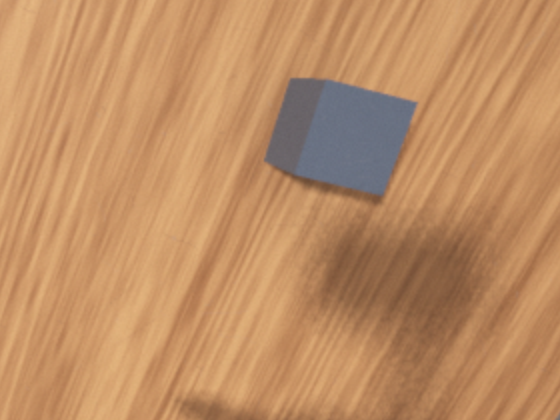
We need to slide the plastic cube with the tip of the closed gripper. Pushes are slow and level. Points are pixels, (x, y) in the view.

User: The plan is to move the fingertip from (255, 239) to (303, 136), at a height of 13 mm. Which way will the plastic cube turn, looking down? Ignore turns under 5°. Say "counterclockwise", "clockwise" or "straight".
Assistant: clockwise
